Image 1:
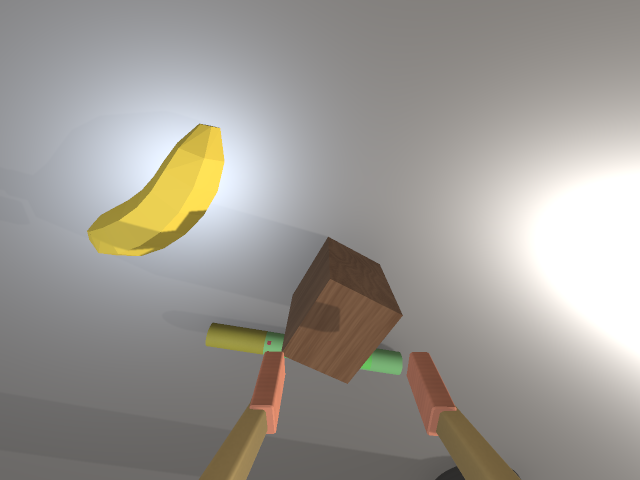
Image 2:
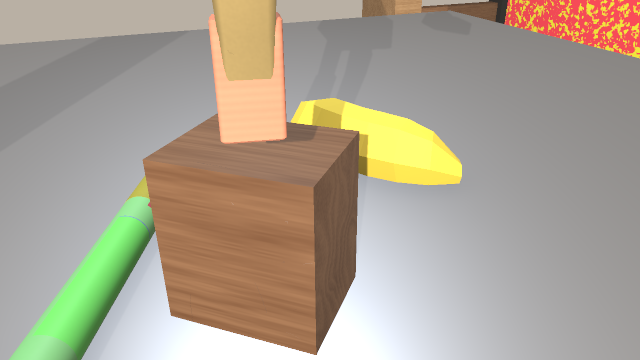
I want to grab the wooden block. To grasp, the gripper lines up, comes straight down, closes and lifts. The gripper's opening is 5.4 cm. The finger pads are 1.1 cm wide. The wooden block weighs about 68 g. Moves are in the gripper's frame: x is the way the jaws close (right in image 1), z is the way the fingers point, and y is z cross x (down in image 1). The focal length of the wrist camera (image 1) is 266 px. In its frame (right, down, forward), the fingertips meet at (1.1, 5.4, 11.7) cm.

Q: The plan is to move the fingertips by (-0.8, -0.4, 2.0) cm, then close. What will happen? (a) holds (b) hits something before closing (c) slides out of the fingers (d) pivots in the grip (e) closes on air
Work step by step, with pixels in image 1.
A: Open fingertips: (274, 326) and (380, 326)
Their height above the table: 5.2 cm
Way in: a finger hits the wooden block at (384, 320).
Answer: b

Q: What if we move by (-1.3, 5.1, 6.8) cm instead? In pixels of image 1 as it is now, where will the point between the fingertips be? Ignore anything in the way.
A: (319, 345)

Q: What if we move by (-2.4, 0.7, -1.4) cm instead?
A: (288, 402)

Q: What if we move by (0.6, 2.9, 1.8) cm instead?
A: (353, 379)

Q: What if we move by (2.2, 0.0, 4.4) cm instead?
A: (377, 305)

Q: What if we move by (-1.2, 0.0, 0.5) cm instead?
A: (319, 354)

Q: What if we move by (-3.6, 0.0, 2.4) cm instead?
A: (274, 326)

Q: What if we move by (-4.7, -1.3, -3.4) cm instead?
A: (202, 416)

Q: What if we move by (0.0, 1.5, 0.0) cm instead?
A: (345, 388)
